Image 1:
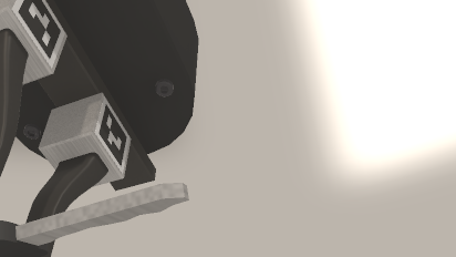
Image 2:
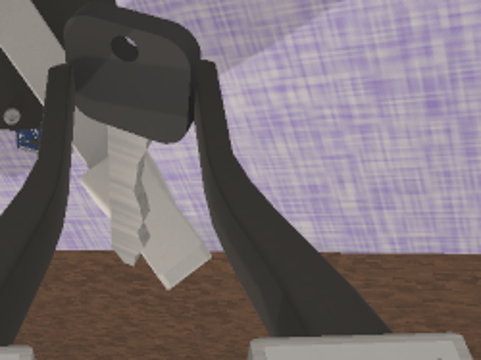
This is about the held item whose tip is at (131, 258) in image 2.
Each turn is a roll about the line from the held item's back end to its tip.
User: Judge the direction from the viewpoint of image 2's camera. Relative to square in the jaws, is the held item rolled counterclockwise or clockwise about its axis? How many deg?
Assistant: Clockwise, 28°
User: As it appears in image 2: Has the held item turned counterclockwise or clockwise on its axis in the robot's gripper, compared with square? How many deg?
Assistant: Clockwise, 28°
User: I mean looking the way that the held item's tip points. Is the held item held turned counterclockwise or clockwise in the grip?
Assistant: Clockwise
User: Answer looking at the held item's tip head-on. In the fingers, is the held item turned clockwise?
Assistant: No
